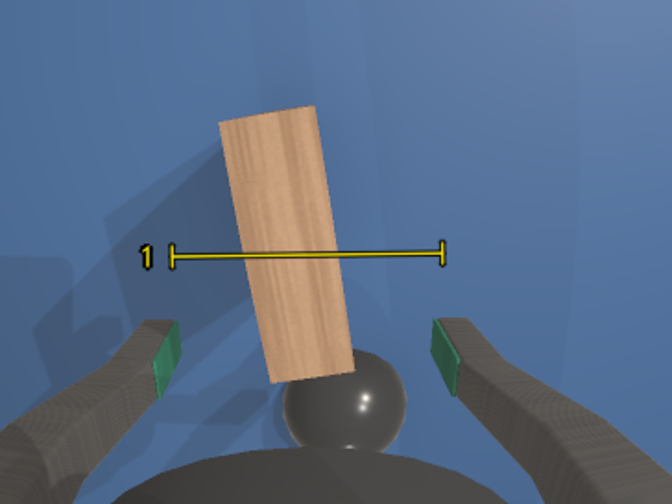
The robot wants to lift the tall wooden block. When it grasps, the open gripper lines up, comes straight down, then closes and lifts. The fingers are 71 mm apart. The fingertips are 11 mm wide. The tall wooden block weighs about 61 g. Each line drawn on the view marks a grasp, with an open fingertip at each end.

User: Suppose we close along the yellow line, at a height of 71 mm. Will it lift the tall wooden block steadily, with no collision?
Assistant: Yes.
